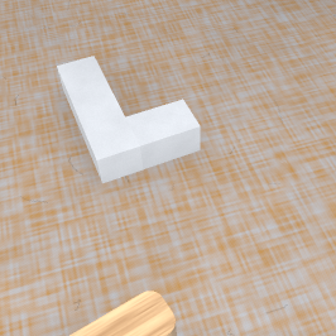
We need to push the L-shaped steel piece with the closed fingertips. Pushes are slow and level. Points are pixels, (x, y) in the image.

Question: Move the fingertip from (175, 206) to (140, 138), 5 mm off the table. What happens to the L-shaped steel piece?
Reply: It slides, and turns counterclockwise by about 10° (seen from above).
